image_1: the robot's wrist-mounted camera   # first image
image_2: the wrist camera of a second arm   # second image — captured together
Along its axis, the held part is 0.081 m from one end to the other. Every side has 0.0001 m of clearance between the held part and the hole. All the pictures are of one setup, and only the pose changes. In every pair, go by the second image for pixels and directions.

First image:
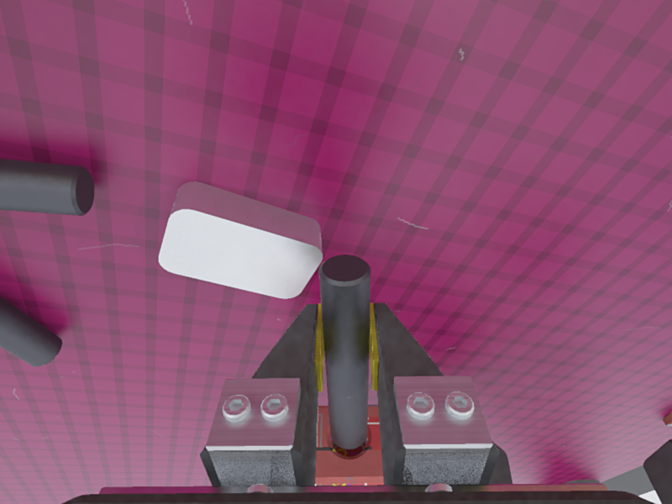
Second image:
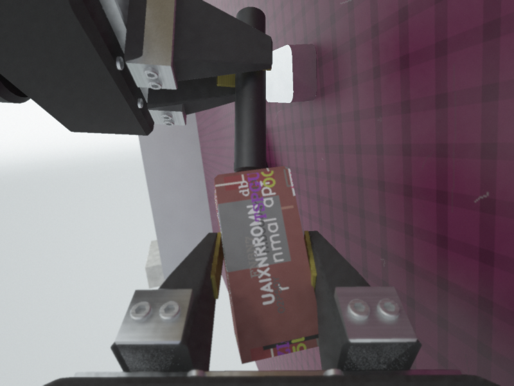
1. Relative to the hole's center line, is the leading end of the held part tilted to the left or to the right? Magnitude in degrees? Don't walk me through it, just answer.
Left, 10 degrees

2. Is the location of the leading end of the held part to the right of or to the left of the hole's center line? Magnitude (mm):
0.0 mm
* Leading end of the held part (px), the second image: (250, 172)
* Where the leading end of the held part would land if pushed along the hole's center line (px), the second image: (251, 179)
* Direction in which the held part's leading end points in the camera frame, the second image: [0.00, 0.98, -0.19]

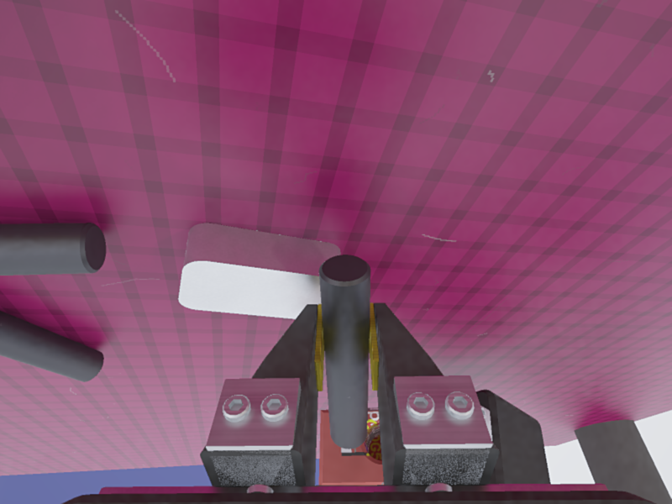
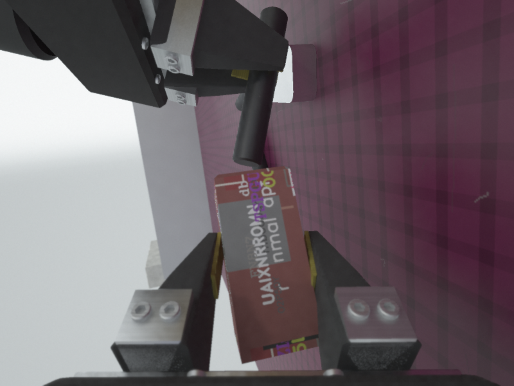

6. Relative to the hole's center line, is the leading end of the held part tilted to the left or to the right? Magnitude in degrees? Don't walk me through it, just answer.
Left, 20 degrees

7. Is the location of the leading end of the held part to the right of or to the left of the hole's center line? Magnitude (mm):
Left, 1.0 mm
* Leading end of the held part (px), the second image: (246, 163)
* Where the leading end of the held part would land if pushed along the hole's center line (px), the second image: (250, 185)
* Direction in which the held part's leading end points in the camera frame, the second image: [-0.18, 0.98, -0.12]
